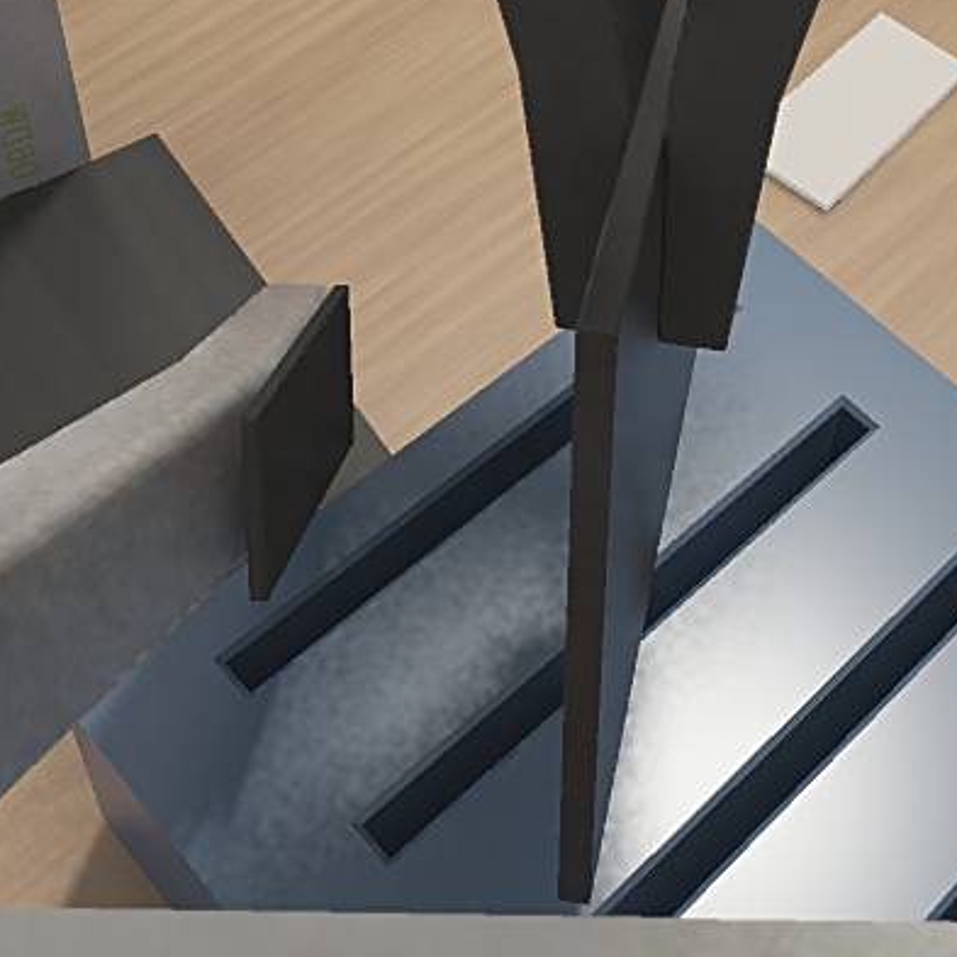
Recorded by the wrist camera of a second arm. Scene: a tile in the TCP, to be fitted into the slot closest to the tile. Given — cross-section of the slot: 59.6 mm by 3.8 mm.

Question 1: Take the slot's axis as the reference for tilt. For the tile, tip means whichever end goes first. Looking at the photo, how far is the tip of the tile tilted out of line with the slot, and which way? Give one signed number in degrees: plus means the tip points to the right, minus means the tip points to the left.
3°
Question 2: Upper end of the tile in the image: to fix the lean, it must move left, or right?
right
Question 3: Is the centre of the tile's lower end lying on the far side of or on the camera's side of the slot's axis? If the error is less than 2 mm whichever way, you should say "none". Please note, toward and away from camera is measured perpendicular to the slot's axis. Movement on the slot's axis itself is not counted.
none
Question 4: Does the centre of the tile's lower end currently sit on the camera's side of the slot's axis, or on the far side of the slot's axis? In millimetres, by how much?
Camera's side, 1 mm
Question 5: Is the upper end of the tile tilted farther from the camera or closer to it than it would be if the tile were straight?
farther
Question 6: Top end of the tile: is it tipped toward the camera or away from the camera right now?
away
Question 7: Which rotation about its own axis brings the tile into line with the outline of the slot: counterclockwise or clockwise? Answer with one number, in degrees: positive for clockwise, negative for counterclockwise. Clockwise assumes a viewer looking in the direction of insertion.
36
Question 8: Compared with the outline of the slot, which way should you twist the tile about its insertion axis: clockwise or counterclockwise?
Twist it clockwise.
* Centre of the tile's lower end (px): [637, 584]
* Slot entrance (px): [640, 605]
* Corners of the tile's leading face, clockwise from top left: [673, 346], [697, 350], [589, 905], [557, 900]
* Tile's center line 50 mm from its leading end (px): [667, 134]
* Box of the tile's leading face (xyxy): [557, 346, 697, 905]
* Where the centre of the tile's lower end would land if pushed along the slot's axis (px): [633, 617]
